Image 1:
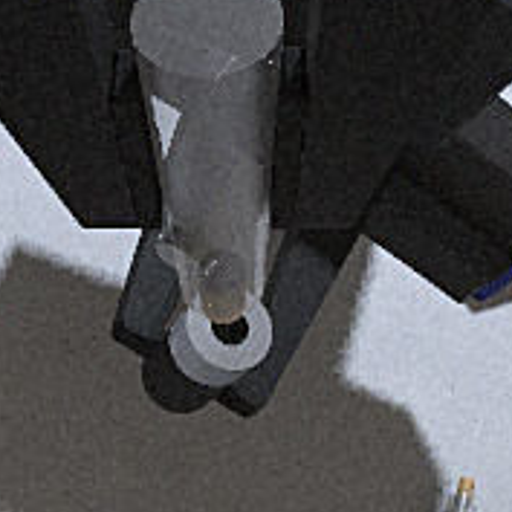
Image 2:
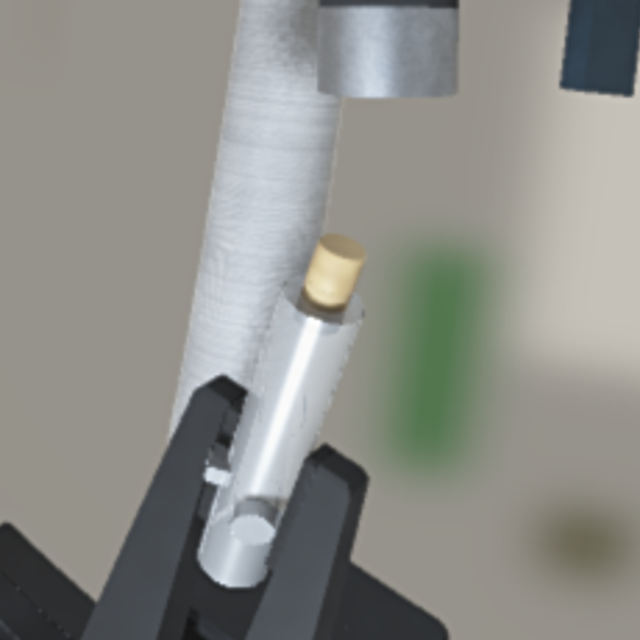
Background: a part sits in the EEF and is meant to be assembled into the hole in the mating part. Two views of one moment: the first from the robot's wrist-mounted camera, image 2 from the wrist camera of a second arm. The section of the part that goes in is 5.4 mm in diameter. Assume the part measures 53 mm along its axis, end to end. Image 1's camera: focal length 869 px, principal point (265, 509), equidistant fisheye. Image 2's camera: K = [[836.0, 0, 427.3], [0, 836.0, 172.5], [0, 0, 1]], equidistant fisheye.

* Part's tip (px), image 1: (223, 304)
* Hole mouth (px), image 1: (230, 326)
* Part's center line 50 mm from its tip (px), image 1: (208, 41)
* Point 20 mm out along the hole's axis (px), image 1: (288, 270)
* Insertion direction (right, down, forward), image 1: [-0.39, 0.16, 0.91]
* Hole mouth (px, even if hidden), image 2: (387, 91)
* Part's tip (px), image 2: (343, 246)
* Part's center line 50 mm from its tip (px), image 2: (237, 548)
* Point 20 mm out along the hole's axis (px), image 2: (384, 296)
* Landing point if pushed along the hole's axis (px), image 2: (343, 85)
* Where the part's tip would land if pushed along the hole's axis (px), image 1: (180, 349)

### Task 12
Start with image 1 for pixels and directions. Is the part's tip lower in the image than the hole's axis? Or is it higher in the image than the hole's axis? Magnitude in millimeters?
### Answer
Lower, 4.5 mm

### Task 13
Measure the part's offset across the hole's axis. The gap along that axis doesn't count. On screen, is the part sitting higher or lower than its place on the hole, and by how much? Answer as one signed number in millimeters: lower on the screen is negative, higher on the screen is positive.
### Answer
-4.5 mm
